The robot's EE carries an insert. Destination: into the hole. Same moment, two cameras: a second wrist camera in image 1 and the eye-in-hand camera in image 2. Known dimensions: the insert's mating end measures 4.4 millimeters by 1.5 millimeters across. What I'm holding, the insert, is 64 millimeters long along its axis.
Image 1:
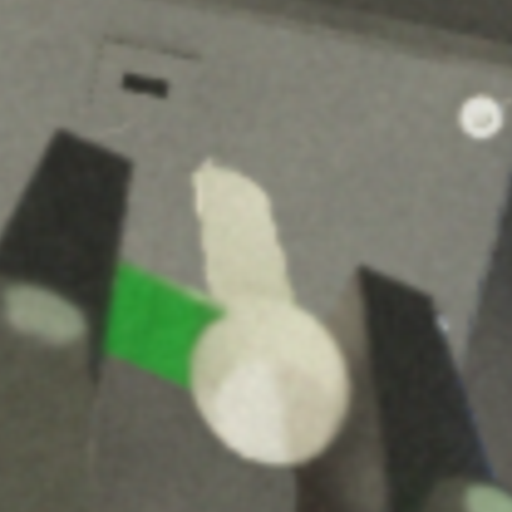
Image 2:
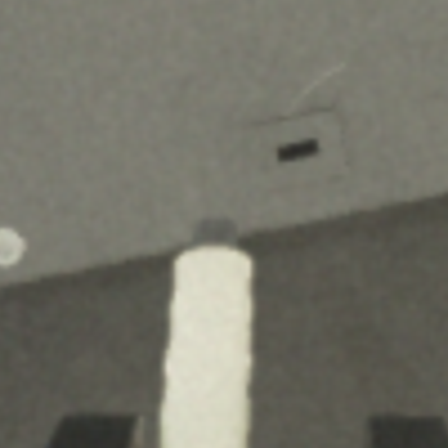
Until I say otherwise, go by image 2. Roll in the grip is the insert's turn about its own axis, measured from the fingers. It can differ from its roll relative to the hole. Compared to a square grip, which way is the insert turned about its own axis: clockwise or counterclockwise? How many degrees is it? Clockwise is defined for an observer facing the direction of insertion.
Hard to tell from this view: somewhere between 22 degrees clockwise and 6 degrees counterclockwise. I'd look again from closer, or from another side.

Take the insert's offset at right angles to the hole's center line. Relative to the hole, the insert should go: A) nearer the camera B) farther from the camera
A

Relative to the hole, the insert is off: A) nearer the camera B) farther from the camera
B

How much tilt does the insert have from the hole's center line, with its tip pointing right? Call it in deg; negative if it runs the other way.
0

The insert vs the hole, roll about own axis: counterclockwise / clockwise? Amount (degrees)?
Hard to tell from this view: probably between 26 degrees clockwise and 3 degrees counterclockwise. A closer look or another angle would help.

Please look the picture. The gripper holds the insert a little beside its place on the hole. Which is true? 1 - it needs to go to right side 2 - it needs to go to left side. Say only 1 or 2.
1

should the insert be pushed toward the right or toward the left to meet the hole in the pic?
toward the right

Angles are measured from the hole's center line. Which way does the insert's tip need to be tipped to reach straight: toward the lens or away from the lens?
Away from the lens, by 5°.

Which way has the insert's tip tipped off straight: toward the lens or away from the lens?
Toward the lens, by 5°.
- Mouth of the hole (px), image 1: x=145, y=85
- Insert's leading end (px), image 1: x=225, y=166
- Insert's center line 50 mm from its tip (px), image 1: x=261, y=339
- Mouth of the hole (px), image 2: x=297, y=151
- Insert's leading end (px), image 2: x=216, y=221
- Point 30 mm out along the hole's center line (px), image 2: x=300, y=253
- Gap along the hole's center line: 18.8 mm
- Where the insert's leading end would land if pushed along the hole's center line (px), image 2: x=221, y=159
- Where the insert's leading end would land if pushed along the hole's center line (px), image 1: x=222, y=109

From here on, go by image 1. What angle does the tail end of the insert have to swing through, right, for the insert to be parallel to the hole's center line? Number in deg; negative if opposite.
-2

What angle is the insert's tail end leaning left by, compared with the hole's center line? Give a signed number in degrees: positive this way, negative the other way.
-2
